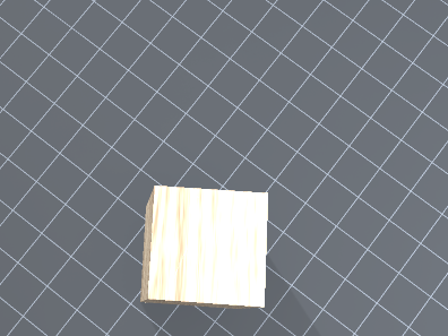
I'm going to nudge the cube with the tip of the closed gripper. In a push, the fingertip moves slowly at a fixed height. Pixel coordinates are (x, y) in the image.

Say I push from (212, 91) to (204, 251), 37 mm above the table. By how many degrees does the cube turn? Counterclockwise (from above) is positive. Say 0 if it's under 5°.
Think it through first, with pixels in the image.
In the image, it goes mostly down.
The center of mass is at (199, 251). Projected to the push's height, it's at (204, 248).
The push's line passes through the center of mass.
Pushing down, through the center of mass, slides it with almost no turn.
Answer: 0
